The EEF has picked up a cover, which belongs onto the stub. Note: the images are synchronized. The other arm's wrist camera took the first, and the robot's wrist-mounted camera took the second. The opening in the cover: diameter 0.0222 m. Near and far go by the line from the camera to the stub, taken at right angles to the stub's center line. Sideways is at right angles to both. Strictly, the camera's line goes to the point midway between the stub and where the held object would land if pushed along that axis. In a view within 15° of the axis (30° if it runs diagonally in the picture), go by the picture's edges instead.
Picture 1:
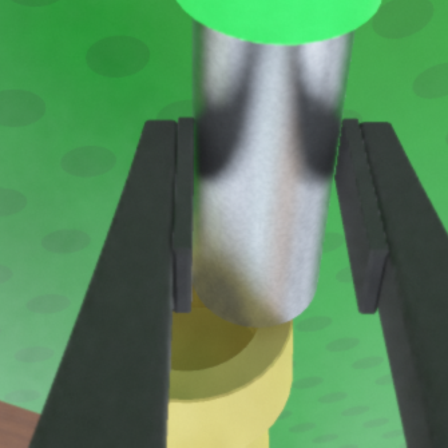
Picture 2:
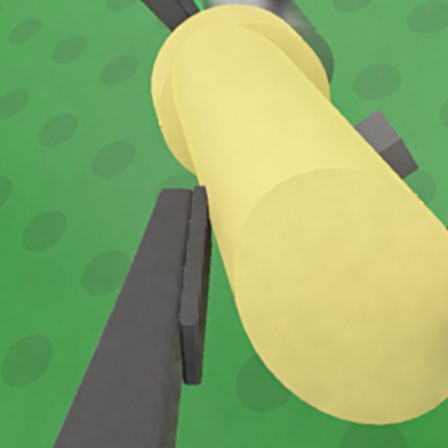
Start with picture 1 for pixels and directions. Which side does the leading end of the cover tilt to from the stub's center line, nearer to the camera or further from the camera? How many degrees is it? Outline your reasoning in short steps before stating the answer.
Leading end at [190, 310]
30 mm back along its center line: [199, 427]
If it were straight, that would be at [190, 413]
The difference has a component of 14.4 px nearer to the camera
At about 5.4 px/mm, that's 14.4 / 5.4 = 2.7 mm
Its tail end leans asin(2.7 / 30) = 5° that way, so its leading end points further from the camera
Answer: 5° further

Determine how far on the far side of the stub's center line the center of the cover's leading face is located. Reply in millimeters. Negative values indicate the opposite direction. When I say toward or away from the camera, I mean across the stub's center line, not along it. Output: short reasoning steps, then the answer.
Picture 1: leading end at [190, 310], stub at [254, 272]
Picture 2: leading end at [231, 82], stub at [286, 71]
Let g be the gap along the axis, d the offset away from picture 1's camera, and s the offset to the right in picture 1
s ≈ -10.0 mm
In picture 1 it looks 6.7 mm out along the axis: 0.62 g - 0.78 d - 0.05 s = 6.7
In picture 2 it looks -3.8 mm out along the axis: 0.49 g + 0.87 d - 0.07 s = -3.8
Solving: g = 2.0 mm, d = -6.3 mm
Answer: -6.3

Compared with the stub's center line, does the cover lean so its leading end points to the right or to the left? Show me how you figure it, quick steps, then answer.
Leading end at [190, 310]
30 mm back along its center line: [199, 427]
If it were straight, that would be at [190, 413]
The difference has a component of 10.3 px to the right
At about 5.61 px/mm, that's 10.3 / 5.61 = 1.8 mm
Its tail end leans asin(1.8 / 30) = 3° that way, so its leading end points to the left
Answer: Left
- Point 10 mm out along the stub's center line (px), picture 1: [251, 310]
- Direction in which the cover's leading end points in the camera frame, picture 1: [-0.04, -0.85, -0.52]
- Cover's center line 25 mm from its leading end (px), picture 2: [259, 130]
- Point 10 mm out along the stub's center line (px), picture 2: [298, 93]
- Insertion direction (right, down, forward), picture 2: [-0.22, -0.45, 0.87]
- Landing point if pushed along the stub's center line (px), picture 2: [229, 77]
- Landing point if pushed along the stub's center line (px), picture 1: [190, 302]

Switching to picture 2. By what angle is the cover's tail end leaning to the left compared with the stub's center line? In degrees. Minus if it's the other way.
-3

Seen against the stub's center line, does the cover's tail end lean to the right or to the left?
Right

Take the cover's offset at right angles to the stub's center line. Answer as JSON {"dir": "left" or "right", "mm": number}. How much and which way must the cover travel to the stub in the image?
{"dir": "right", "mm": 10.7}

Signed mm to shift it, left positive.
-10.7 mm
